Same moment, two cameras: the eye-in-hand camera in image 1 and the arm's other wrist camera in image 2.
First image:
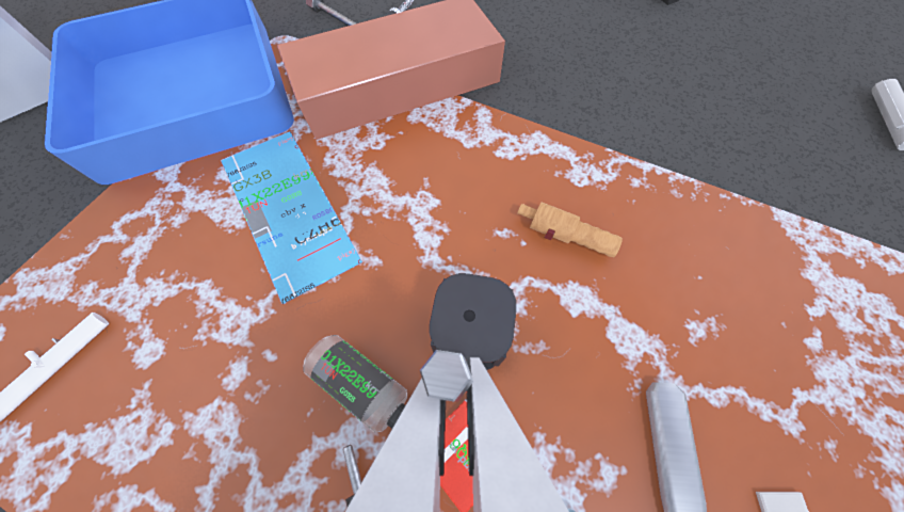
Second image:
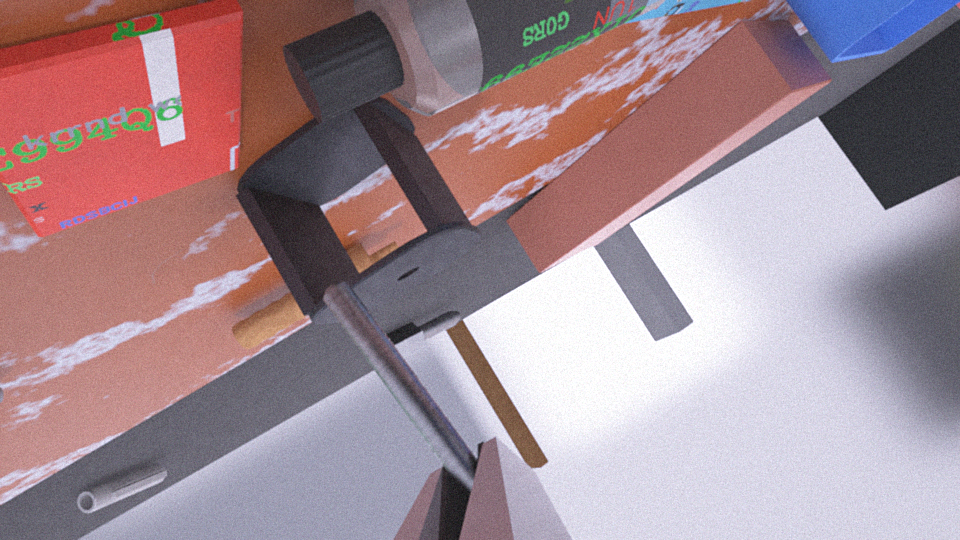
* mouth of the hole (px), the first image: (469, 315)
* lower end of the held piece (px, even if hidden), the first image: (469, 386)
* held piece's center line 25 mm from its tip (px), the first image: (461, 382)
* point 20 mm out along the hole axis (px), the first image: (471, 301)
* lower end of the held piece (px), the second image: (333, 287)
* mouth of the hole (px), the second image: (408, 273)
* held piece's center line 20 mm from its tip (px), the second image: (407, 389)
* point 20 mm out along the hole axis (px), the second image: (460, 360)
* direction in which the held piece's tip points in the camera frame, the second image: [-0.61, -0.77, 0.20]
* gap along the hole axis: 0.4 mm
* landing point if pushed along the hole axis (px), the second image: (332, 285)
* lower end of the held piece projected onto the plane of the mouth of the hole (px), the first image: (469, 386)
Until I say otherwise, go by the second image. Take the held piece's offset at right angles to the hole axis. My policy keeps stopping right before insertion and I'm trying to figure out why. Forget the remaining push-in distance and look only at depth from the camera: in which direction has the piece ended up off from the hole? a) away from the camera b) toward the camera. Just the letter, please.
b
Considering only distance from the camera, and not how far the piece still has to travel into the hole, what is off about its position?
It is too close to the camera
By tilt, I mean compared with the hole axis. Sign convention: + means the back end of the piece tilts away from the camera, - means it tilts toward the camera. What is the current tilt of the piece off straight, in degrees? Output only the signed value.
-5
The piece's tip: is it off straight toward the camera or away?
Away, by 5°.
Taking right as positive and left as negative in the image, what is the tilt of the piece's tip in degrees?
-6°
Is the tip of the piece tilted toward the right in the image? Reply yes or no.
no
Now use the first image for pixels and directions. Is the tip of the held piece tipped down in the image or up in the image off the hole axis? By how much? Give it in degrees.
2° up
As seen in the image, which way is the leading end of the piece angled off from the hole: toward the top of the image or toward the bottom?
top
